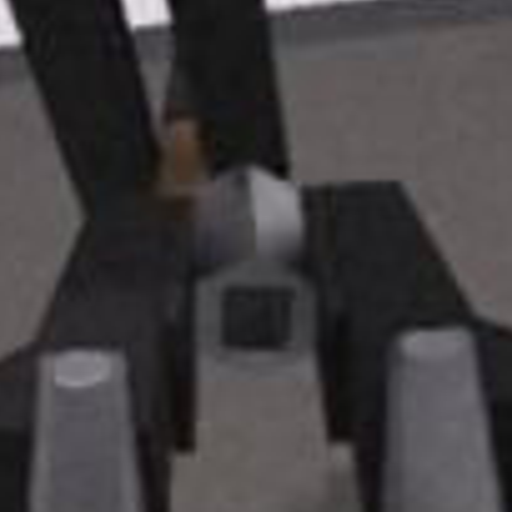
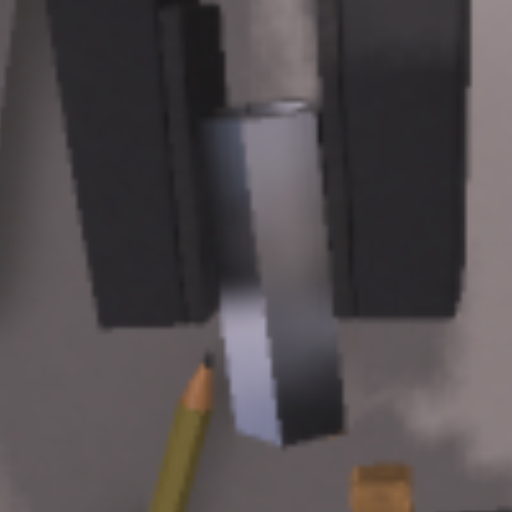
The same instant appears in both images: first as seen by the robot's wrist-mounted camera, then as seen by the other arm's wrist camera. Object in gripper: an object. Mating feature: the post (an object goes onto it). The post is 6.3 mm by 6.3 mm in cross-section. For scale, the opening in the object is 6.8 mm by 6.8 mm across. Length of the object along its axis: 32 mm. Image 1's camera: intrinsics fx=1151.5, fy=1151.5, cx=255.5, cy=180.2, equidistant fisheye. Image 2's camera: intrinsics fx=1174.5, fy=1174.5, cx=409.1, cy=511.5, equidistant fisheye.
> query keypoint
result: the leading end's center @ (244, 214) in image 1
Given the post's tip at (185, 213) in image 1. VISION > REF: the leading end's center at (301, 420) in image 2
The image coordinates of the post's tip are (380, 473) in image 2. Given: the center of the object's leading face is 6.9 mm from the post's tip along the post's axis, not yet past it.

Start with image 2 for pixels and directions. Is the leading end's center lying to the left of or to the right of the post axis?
left

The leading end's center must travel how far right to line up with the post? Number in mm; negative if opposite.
7.8

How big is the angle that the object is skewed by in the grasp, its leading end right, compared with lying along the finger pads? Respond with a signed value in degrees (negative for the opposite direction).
1

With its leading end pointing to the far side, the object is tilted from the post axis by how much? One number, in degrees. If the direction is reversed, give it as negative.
2

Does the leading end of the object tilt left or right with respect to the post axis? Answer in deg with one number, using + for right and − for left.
1

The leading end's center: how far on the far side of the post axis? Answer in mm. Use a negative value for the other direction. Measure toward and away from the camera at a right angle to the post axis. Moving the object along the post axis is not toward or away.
-0.5

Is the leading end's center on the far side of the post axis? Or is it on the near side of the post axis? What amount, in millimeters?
near side, 0.5 mm

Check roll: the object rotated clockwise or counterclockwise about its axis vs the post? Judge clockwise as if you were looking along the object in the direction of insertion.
clockwise

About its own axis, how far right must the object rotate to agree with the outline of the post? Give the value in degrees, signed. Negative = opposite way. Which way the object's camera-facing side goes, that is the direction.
13
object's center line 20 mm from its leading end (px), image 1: (251, 273)
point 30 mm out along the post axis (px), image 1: (179, 315)
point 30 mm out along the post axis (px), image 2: (361, 190)
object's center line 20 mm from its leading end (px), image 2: (279, 231)
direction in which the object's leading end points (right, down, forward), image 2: [0.07, 0.88, 0.47]
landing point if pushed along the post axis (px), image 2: (307, 482)
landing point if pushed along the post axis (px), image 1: (243, 195)
